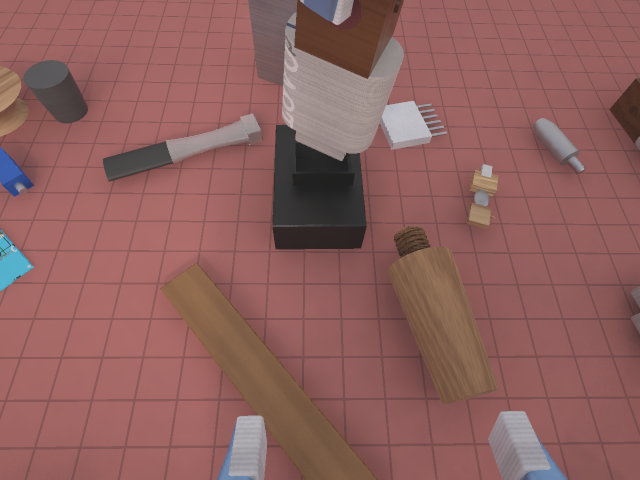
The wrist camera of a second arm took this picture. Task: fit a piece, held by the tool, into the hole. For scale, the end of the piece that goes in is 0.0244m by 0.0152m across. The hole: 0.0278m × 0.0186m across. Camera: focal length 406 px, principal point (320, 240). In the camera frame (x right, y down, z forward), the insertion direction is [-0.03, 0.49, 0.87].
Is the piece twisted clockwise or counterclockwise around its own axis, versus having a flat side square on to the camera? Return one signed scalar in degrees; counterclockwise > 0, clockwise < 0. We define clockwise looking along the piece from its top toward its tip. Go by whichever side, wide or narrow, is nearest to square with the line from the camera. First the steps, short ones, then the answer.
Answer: Across its tip, its midline runs from (303, 130) to (347, 150)
Square to the camera, that would run from (301, 135) to (348, 145)
So it's rolled about 15° clockwise
Final answer: -15
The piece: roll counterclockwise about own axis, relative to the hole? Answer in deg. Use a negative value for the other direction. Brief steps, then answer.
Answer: Across its tip, its midline runs from (303, 130) to (347, 150)
Matched to the hole, that would run from (300, 138) to (348, 141)
So it's rolled about 26° clockwise
Final answer: -26
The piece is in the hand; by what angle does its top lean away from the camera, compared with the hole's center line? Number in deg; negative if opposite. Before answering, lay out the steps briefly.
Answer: Tip at (325, 140)
50 mm back along its center line: (342, 54)
If it were straight, that would be at (330, 45)
The difference has a component of 7.2 px towards the camera
At about 1.75 px/mm, that's 7.2 / 1.75 = 4.1 mm
Its top leans asin(4.1 / 50) = 5° that way, so its tip points away from the camera
Final answer: -5
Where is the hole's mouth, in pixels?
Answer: (323, 156)
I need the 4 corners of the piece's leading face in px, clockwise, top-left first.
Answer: (309, 120), (352, 139), (341, 161), (296, 141)
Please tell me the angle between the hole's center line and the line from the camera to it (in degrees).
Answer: 41
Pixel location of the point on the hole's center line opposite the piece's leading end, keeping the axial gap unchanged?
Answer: (323, 141)
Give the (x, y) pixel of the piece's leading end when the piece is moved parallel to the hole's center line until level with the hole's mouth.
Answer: (324, 155)
